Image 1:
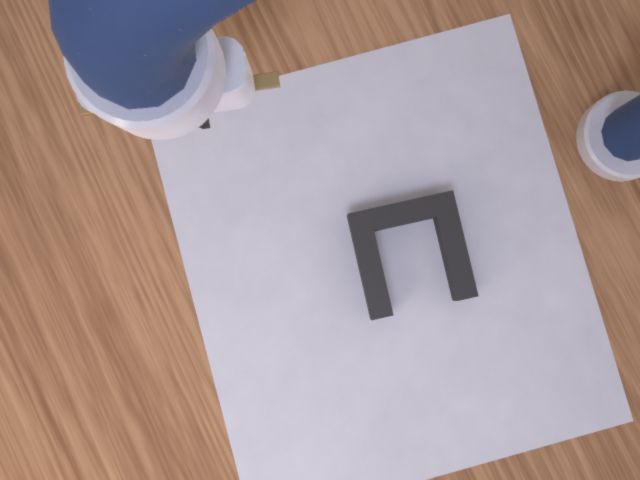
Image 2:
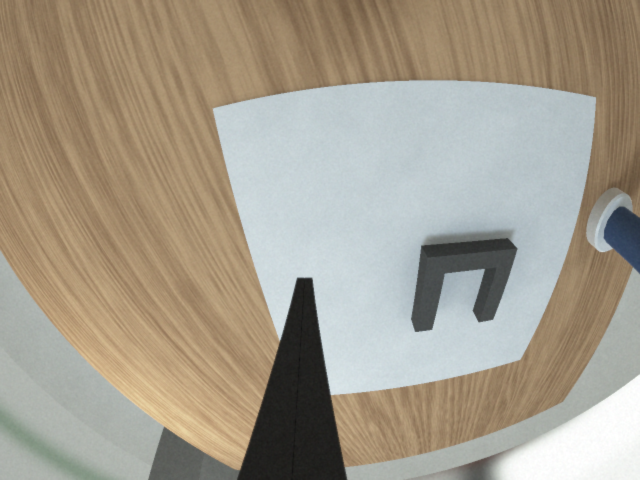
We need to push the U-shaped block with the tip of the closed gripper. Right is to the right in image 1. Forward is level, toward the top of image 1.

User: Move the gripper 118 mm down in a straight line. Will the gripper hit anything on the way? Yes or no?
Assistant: No
